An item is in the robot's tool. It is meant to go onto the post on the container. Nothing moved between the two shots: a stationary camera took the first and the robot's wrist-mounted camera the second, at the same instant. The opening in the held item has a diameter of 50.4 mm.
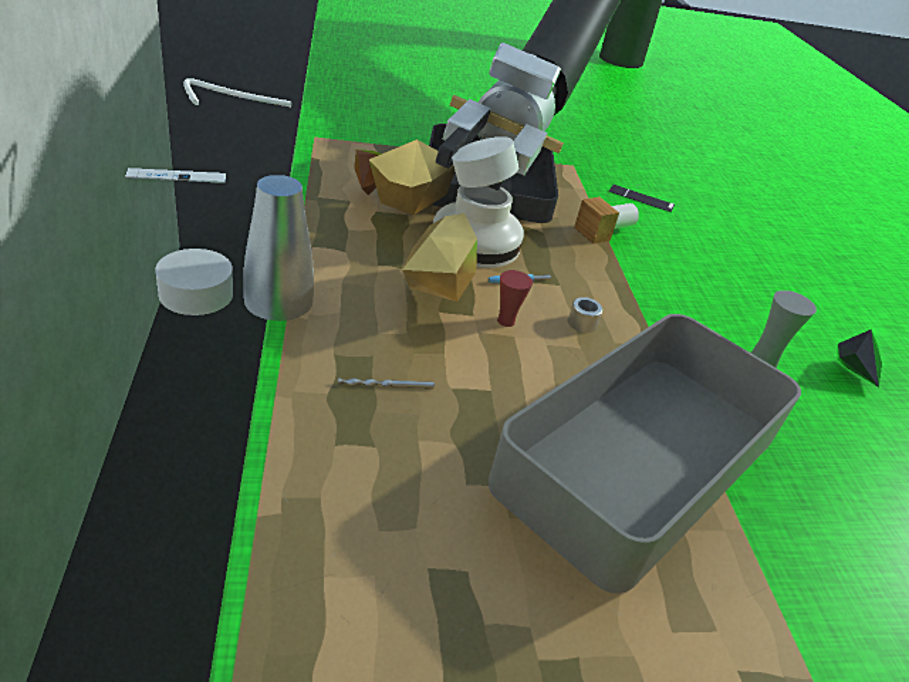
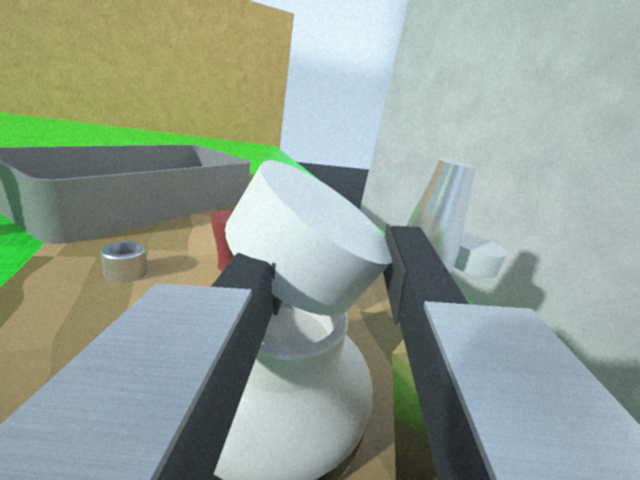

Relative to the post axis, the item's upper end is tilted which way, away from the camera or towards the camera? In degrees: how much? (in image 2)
towards, 2°

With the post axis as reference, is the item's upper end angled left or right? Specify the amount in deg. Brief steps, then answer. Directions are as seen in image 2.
Lower end at (294, 258)
20 mm back along its center line: (325, 216)
If it were straight, that would be at (301, 207)
The difference has a component of 24.3 px right
At about 2.9 px/mm, that's 24.3 / 2.9 = 8.4 mm
Its upper end leans asin(8.4 / 20) = 25° that way, so its lower end points left
Final answer: right, 25°

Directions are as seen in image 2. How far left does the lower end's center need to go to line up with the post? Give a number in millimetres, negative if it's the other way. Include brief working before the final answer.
Lower end at (294, 258), post at (286, 308)
Gap along the axis ≈ 20.3 mm
Pushed straight on, it lands at (287, 303)
Its miss has a component of 0.8 px right
Scale that way ≈ 2.56 px/mm
Offset = 0.8 / 2.56 = 0.3 mm
Final answer: +0.3

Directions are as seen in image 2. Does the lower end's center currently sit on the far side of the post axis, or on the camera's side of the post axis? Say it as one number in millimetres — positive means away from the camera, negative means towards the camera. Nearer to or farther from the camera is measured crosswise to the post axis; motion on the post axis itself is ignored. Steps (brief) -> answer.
Image 2: lower end at (294, 258), post at (286, 308)
Image 1: lower end at (488, 174), post at (485, 194)
Let g be the gap along the axis, d the offset away from image 2's camera, and s the offset to the right in image 2
s ≈ 0.3 mm
In image 2 it looks 18.2 mm out along the axis: 0.8 g + 0.61 d = 18.2
In image 1 it looks 16.7 mm out along the axis: 0.89 g - 0.45 d + 0.05 s = 16.7
Solving: g = 20.3 mm, d = 3.2 mm
Final answer: +3.2
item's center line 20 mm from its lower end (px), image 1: (483, 152)
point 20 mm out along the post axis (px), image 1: (489, 173)
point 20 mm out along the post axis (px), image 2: (292, 263)
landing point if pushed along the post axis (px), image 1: (484, 195)

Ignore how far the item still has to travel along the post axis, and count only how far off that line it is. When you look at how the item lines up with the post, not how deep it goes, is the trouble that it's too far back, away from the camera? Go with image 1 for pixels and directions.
No

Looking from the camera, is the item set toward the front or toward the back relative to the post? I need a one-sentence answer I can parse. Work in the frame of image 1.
It is set toward the front.
